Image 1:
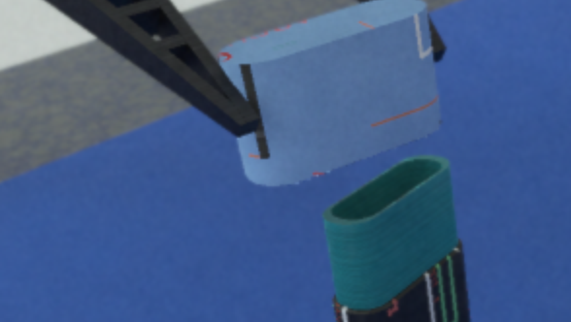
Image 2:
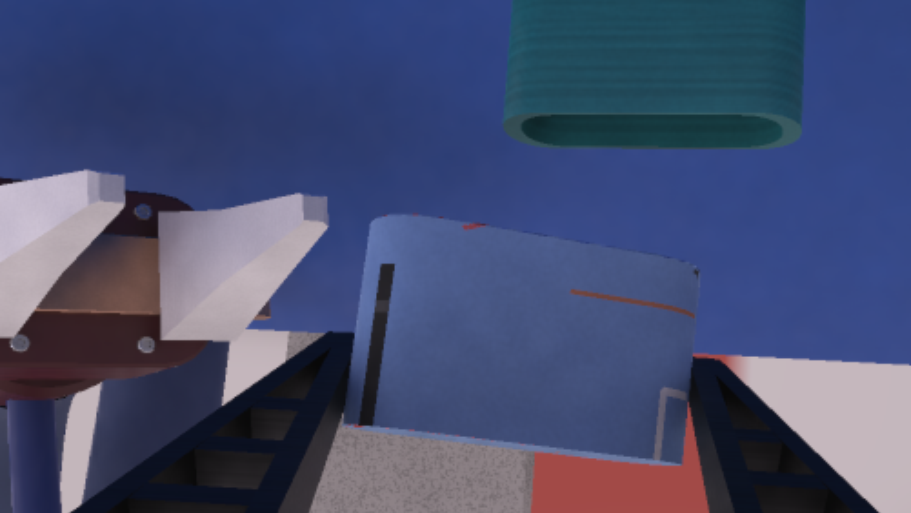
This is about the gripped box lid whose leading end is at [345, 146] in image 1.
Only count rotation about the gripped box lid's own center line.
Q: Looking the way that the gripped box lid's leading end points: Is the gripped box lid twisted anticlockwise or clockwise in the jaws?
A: clockwise

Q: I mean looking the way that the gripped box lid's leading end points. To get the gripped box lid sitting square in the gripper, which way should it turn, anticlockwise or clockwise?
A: anticlockwise

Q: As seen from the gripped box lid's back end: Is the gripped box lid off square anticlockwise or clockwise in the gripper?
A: clockwise

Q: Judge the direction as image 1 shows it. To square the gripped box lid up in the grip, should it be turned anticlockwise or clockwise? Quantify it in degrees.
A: anticlockwise, 12°
